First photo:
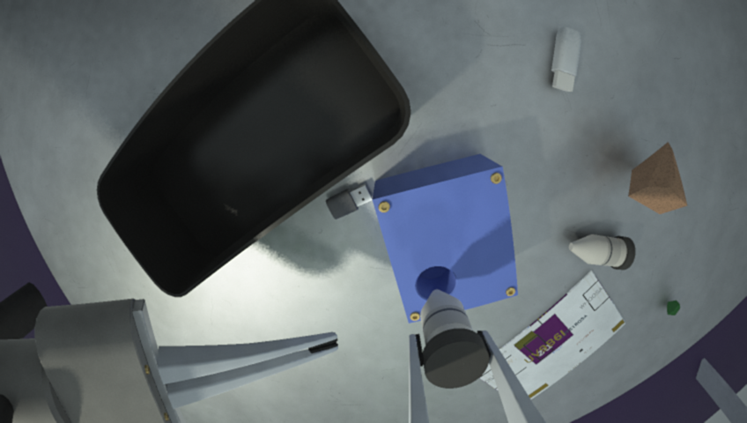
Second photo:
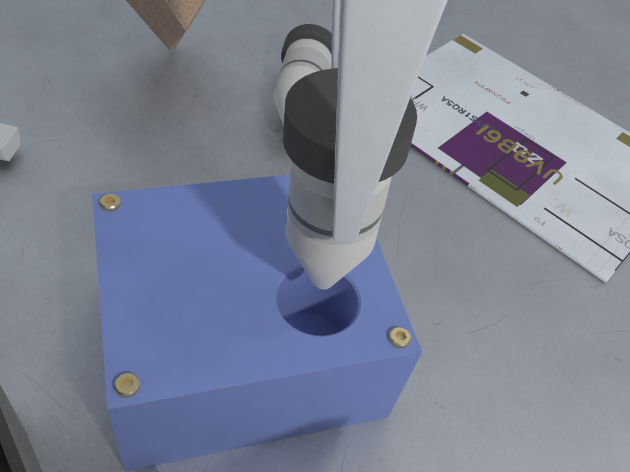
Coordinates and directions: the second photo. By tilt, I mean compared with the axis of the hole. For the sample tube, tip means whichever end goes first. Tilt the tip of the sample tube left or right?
Left
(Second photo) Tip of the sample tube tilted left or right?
Right
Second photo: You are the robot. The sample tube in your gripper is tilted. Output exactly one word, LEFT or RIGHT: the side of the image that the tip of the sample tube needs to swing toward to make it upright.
LEFT
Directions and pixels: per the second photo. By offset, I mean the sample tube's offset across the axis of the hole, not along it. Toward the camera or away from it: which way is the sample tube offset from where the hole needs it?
Toward
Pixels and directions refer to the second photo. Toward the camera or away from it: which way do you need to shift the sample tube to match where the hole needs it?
Away
